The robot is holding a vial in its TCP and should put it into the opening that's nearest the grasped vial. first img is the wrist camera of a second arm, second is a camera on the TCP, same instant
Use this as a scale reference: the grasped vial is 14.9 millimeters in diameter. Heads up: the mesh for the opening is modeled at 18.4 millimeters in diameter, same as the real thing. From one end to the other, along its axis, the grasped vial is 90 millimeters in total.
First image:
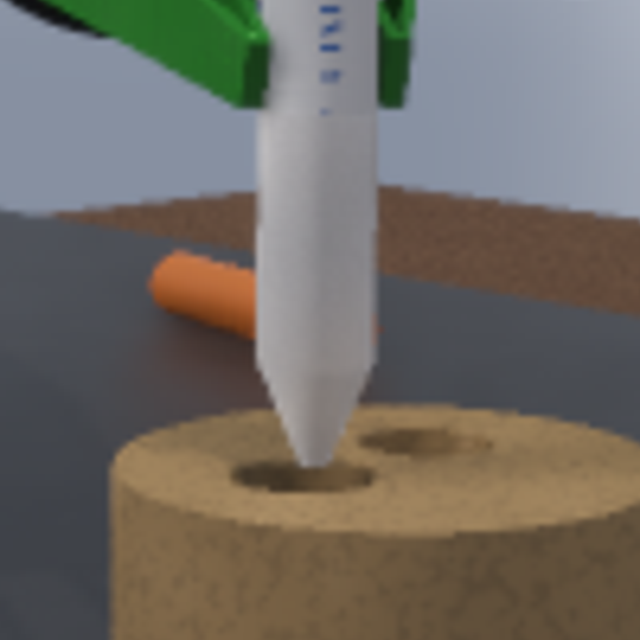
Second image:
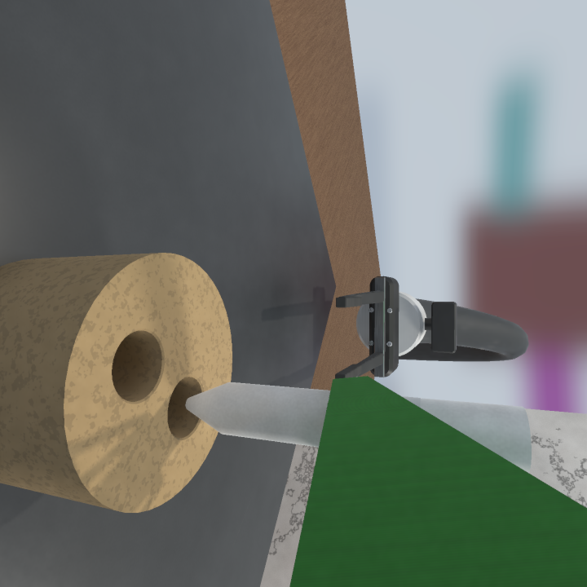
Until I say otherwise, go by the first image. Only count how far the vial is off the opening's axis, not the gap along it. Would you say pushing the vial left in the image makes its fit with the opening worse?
No
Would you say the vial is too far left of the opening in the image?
No
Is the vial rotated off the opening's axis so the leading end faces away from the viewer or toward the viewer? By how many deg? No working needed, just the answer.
0 degrees
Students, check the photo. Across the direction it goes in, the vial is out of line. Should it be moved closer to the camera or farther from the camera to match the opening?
Closer
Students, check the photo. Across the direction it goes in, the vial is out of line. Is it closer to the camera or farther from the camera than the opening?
Farther
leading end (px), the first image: (314,464)
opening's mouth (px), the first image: (303,474)
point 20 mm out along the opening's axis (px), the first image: (304,318)
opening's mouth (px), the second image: (187,407)
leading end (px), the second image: (189,403)
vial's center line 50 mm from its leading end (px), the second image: (350,421)
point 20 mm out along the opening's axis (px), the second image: (245,413)
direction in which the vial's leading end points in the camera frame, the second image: [-0.94, 0.00, 0.34]
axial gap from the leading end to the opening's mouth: 1.2 mm
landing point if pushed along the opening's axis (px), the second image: (185,403)
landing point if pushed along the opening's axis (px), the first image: (314,473)
